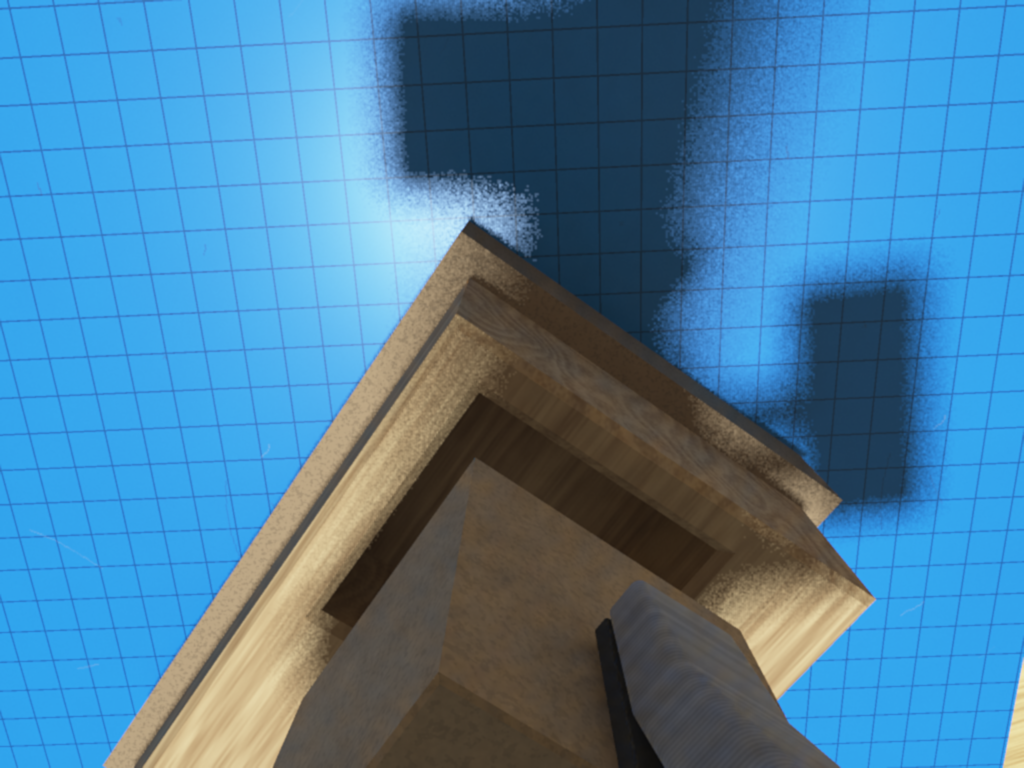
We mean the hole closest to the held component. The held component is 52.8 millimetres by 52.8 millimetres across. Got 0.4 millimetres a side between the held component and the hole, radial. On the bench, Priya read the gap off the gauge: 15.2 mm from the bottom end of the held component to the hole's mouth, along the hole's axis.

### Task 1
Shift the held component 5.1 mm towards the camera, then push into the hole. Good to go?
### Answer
No. Swing the held component's rear end 4° away from the camera, pivoting on its leading end. Then make that move, and slide it straight in.
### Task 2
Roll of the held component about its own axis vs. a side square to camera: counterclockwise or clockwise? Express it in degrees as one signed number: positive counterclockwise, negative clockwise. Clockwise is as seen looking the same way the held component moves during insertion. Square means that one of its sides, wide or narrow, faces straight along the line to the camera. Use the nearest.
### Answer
-35
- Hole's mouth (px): (516, 586)
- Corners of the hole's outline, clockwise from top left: (478, 395), (719, 555), (548, 748), (318, 616)
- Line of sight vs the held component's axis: 34°
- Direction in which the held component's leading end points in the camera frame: [0.01, -0.23, 0.97]
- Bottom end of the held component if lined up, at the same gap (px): (516, 637)
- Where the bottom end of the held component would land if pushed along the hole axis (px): (517, 610)
